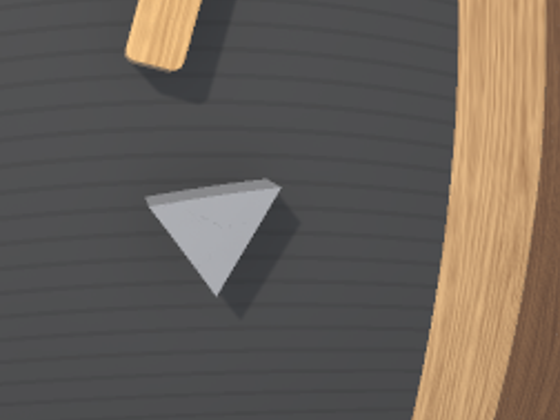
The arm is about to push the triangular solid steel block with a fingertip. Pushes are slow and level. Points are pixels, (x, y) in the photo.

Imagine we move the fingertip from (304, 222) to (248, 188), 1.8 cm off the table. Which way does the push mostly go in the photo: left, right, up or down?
left

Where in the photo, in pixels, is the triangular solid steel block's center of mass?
(211, 224)

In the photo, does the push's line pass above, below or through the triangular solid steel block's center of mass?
Above it

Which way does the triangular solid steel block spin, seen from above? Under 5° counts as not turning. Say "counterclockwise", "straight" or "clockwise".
counterclockwise
